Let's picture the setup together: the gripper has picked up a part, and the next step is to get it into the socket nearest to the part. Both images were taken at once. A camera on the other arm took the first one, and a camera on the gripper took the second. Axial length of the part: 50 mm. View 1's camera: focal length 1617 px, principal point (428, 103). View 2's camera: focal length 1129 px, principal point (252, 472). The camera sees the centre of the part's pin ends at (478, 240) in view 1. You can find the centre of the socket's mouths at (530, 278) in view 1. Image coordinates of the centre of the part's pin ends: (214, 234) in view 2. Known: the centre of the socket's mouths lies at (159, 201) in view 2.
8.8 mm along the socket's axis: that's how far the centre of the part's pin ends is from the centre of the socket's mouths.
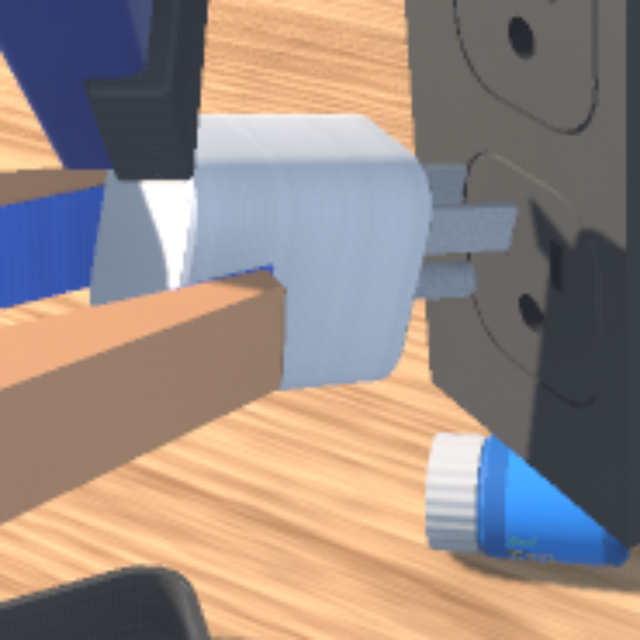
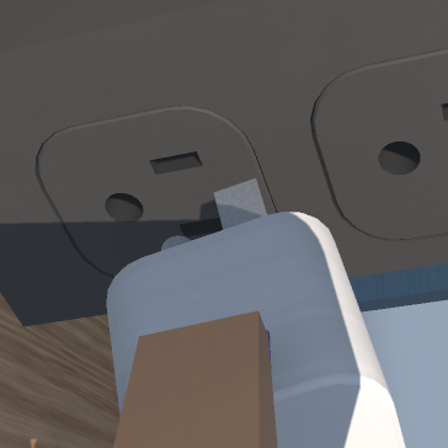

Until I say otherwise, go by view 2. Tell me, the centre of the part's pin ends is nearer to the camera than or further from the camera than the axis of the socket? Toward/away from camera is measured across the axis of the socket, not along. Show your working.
View 2: tip at (214, 234), socket at (159, 201)
View 1: tip at (478, 240), socket at (530, 278)
Let g be the gap along the axis, d the offset away from view 2's camera, and s the offset to the right in view 2
s ≈ 9.1 mm
In view 2 it looks 2.6 mm out along the axis: 0.67 g + 0.74 d - 0.03 s = 2.6
In view 1 it looks 4.5 mm out along the axis: 0.87 g - 0.2 d - 0.45 s = 4.5
Solving: g = 8.9 mm, d = -4.2 mm
Final answer: Nearer

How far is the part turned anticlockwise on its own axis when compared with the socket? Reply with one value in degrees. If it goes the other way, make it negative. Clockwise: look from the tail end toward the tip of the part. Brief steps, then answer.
Across its tip, its midline runs from (162, 252) to (267, 216)
Matched to the socket, that would run from (162, 253) to (267, 215)
So it's rolled about 2° clockwise
Final answer: -2

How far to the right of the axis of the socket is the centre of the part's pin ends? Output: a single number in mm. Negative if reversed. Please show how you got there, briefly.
Tip at (214, 234), socket at (159, 201)
Gap along the axis ≈ 8.8 mm
Pushed straight in, it lands at (221, 194)
Its miss has a component of 59.9 px to the right
Scale that way ≈ 6.61 px/mm
Offset = 59.9 / 6.61 = 9.1 mm
Final answer: 9.1

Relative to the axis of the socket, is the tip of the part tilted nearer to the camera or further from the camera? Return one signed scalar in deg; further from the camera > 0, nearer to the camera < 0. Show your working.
Tip at (214, 234)
10 mm back along its center line: (224, 275)
If it were straight, that would be at (206, 283)
The difference has a component of 9.0 px nearer to the camera
At about 5.05 px/mm, that's 9.0 / 5.05 = 1.8 mm
Its tail end leans asin(1.8 / 10) = 10° that way, so its tip points further from the camera
Final answer: 10
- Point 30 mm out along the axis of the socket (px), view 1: (348, 353)
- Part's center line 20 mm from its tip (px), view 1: (351, 246)
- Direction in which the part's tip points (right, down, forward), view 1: [0.84, 0.01, 0.54]
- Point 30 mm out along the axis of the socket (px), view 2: (127, 347)
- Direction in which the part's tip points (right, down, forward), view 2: [-0.16, -0.72, 0.67]
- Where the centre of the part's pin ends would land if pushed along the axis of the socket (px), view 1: (530, 219)

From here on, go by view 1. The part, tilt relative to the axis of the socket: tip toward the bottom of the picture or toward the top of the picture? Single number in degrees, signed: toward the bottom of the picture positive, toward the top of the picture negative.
15

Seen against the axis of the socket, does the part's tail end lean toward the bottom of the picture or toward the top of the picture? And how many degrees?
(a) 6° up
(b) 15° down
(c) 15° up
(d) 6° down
c
